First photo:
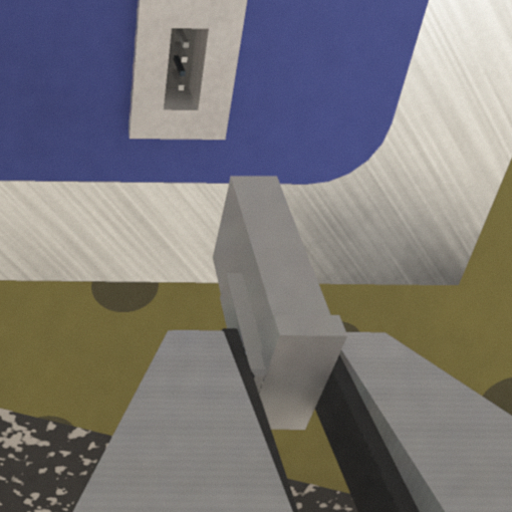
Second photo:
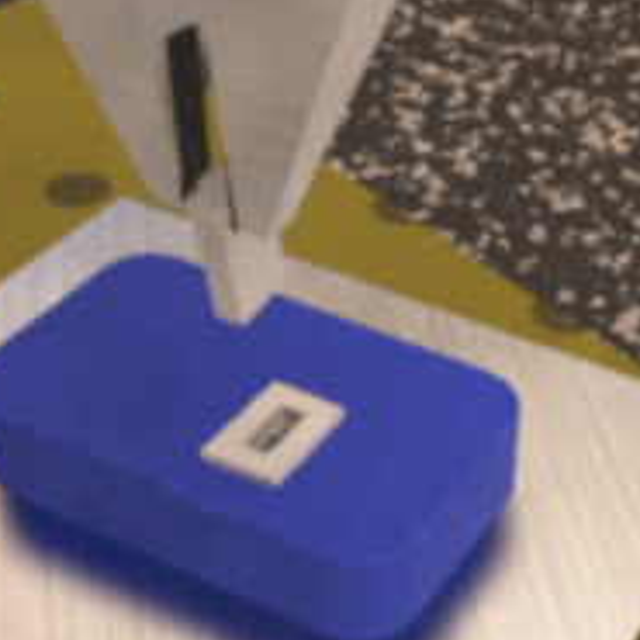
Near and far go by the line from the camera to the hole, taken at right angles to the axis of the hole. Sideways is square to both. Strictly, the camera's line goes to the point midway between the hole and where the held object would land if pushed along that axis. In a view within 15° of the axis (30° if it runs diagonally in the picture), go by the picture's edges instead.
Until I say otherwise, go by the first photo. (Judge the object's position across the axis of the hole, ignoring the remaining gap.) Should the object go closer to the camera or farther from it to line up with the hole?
Closer
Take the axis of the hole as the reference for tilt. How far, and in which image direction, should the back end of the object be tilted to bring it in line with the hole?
4° to the right
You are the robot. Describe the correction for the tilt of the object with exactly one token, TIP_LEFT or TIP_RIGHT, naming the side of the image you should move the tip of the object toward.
TIP_LEFT
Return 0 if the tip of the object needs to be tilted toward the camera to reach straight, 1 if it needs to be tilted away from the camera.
1
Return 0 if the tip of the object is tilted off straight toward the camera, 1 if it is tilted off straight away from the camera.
0
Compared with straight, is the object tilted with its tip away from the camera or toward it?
It's tilted with its tip toward the camera.
